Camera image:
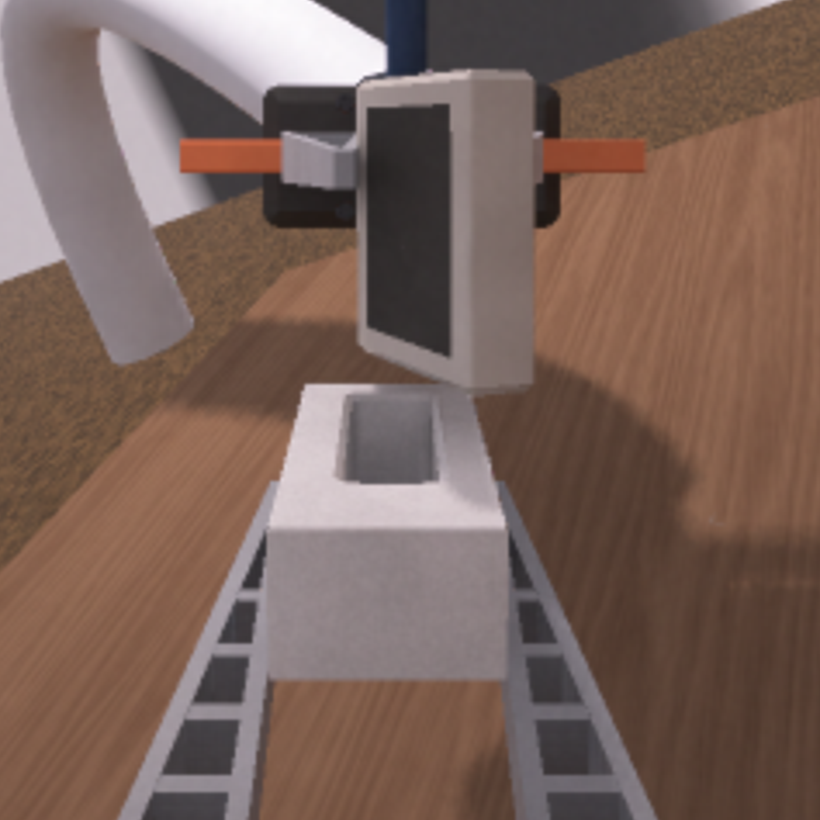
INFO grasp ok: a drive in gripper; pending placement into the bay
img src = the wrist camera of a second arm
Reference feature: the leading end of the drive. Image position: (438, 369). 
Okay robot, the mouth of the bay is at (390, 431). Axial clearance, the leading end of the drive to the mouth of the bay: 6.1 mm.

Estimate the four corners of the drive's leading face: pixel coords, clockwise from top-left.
(364, 351), (410, 348), (526, 391), (472, 396)
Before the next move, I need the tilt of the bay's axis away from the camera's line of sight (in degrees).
74.7°
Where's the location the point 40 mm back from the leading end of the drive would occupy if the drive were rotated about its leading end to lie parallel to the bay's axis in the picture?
(438, 128)
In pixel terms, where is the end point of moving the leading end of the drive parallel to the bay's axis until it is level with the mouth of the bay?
(438, 405)
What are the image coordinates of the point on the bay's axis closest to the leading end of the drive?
(390, 392)
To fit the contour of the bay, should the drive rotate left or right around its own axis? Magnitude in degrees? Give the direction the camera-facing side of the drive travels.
left, 22.1°
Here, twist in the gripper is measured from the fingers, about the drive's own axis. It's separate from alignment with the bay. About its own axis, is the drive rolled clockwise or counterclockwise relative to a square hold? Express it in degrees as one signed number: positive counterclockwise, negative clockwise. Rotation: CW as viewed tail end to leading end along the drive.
22.1
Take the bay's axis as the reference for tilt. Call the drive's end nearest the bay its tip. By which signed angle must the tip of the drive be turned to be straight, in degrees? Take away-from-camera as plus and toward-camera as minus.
+2.6°
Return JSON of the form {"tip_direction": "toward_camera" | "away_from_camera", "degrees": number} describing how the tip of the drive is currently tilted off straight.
{"tip_direction": "toward_camera", "degrees": 2.6}
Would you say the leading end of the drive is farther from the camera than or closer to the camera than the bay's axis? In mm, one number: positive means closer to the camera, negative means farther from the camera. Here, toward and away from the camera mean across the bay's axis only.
-16
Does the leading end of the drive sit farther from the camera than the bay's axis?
yes
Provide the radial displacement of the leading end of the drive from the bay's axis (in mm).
18 mm
